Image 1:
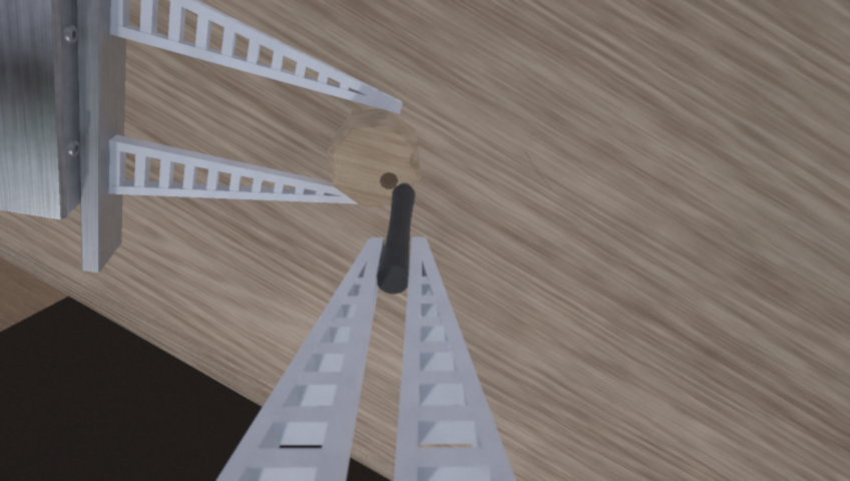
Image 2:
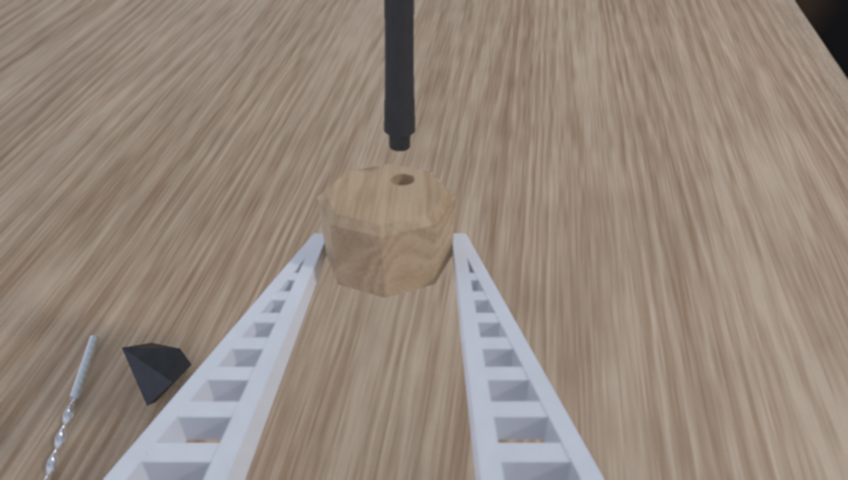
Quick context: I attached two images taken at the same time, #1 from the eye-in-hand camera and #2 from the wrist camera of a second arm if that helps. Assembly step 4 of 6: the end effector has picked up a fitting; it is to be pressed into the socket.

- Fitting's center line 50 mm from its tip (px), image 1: [395, 262]
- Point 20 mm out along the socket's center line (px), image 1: [389, 202]
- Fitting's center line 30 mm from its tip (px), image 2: [399, 23]
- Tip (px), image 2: [399, 146]
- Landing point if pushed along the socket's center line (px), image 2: [400, 170]
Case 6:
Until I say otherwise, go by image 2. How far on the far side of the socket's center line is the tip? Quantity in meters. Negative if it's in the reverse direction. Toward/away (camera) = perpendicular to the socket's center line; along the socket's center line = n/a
0.005
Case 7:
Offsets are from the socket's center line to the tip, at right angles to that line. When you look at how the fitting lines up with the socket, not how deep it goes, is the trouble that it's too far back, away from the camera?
Yes
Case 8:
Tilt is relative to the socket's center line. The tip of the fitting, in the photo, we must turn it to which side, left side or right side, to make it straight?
right
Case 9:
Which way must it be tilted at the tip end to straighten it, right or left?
right
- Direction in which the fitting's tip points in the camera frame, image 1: [0.01, -0.47, 0.88]
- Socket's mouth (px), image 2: [402, 179]
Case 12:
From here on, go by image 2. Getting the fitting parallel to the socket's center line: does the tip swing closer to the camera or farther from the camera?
Closer
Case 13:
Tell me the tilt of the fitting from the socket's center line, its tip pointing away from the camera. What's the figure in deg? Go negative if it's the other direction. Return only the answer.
5
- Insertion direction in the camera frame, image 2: [0.00, 0.82, 0.58]
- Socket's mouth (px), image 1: [388, 181]
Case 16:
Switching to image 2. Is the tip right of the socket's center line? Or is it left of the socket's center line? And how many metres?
0.000 m
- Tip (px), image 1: [404, 190]
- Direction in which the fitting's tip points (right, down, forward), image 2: [-0.03, 0.76, 0.65]
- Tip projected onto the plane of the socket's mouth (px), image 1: [403, 183]
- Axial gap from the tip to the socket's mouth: 0.007 m
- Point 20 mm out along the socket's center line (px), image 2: [399, 103]
